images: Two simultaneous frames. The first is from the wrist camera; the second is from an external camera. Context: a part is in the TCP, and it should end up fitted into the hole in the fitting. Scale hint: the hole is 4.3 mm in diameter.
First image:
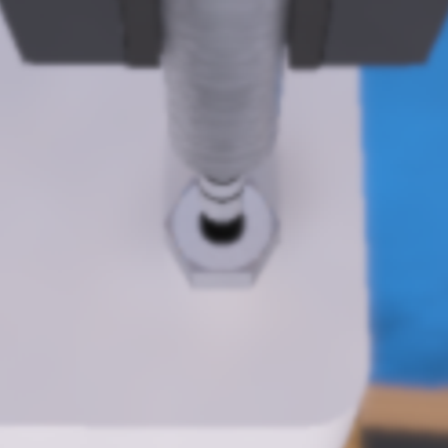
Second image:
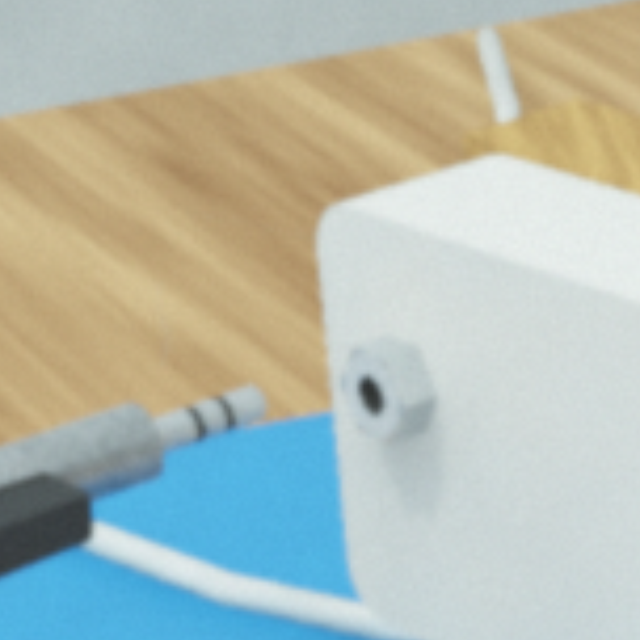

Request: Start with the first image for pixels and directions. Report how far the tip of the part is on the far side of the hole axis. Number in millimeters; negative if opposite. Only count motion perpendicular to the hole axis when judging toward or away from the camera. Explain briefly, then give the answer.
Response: The first image: leading end at [221, 202], hole at [222, 223]
The second image: leading end at [259, 401], hole at [371, 395]
Let g be the gap along the axis, d the offset away from the first image's camera, and s the offset to the right in the first image
s ≈ -0.1 mm
In the first image it looks 1.7 mm out along the axis: 0.36 g + 0.93 d = 1.7
In the second image it looks 10.6 mm out along the axis: 0.83 g + 0.24 d + 0.5 s = 10.6
Solving: g = 13.9 mm, d = -3.5 mm
Answer: -3.5
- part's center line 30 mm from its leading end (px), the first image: [224, 17]
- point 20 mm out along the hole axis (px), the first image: [223, 129]
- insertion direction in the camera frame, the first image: [0.00, 0.40, 0.92]
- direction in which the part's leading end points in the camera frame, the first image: [0.00, 0.40, 0.92]
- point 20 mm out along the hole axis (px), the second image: [209, 452]
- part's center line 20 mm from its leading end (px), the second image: [89, 459]
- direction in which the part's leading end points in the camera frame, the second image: [0.76, -0.35, 0.55]
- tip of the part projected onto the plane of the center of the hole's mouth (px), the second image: [369, 363]
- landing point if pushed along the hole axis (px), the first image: [220, 260]

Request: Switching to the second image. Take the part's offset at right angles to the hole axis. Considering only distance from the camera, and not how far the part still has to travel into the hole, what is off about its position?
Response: It is too close to the camera

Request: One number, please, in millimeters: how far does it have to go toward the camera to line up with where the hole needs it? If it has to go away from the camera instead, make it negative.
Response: -1.5 mm
